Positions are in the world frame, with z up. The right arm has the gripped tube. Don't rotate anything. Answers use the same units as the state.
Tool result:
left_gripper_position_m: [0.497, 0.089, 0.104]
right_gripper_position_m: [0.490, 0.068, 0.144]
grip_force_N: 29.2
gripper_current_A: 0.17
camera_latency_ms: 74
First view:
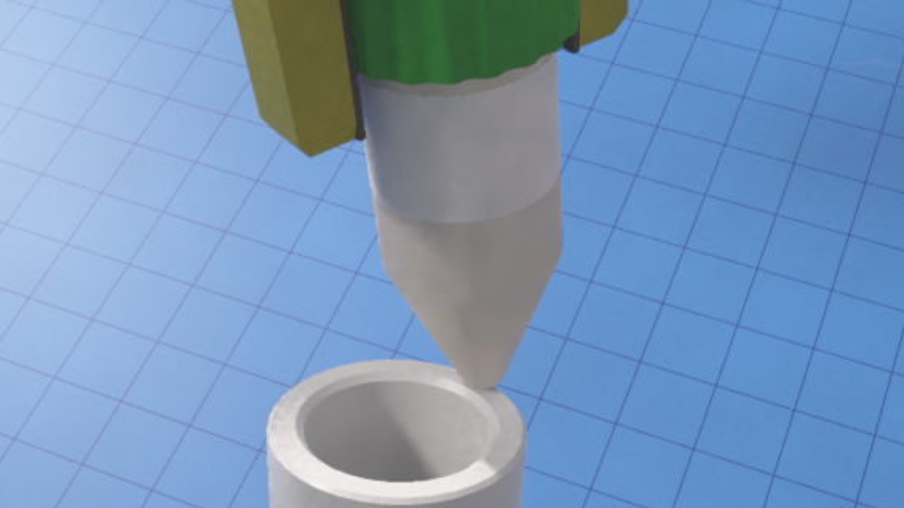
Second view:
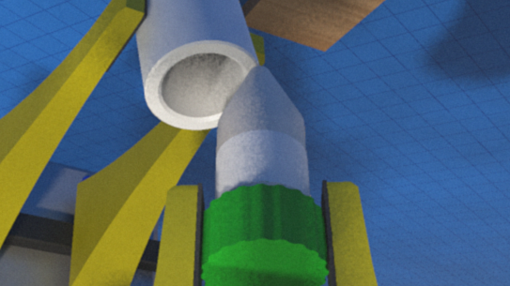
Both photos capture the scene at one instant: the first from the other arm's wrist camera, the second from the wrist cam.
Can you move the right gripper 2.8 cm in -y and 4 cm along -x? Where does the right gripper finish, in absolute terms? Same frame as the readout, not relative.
[0.450, 0.040, 0.144]
